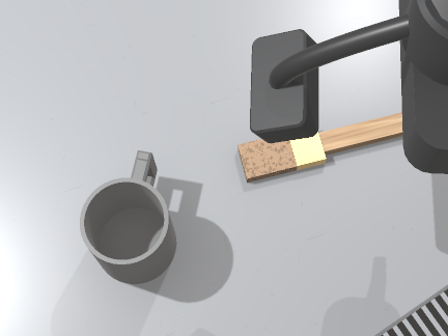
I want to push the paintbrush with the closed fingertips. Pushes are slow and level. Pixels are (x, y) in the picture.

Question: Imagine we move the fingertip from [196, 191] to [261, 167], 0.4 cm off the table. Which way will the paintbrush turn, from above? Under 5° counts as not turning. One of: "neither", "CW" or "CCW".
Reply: neither
